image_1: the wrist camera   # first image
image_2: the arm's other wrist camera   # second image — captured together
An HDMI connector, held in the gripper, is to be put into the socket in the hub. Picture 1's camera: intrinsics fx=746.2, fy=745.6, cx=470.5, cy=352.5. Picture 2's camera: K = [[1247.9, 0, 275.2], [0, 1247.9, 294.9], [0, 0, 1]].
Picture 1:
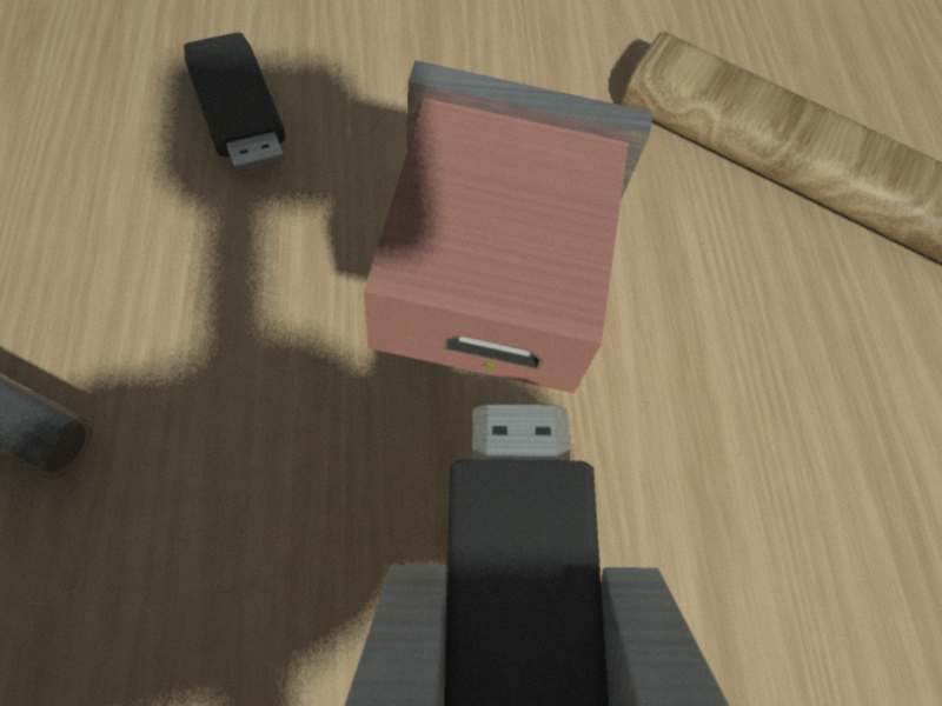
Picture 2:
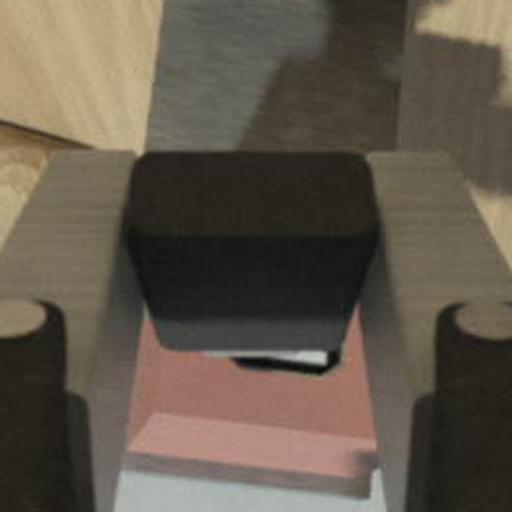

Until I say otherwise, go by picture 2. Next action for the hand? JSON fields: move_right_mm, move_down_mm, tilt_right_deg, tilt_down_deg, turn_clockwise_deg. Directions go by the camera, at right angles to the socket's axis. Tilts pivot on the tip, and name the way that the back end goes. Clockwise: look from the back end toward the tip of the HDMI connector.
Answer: {"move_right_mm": 5.6, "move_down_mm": -0.4, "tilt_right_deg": 11, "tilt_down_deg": 1, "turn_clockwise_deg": 5}
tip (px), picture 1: [520, 409]
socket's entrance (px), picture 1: [493, 351]
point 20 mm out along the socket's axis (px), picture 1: [468, 472]
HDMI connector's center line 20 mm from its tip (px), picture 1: [522, 545]
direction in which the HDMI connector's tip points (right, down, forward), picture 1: [0.01, -0.90, 0.45]
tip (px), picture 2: [251, 337]
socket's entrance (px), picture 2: [283, 350]
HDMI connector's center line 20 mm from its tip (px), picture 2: [251, 292]
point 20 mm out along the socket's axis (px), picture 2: [322, 314]
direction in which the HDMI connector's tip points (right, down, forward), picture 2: [-0.02, 0.25, 0.97]
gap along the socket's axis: 9.0 mm
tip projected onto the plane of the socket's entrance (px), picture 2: [237, 352]
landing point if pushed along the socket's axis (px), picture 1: [529, 356]
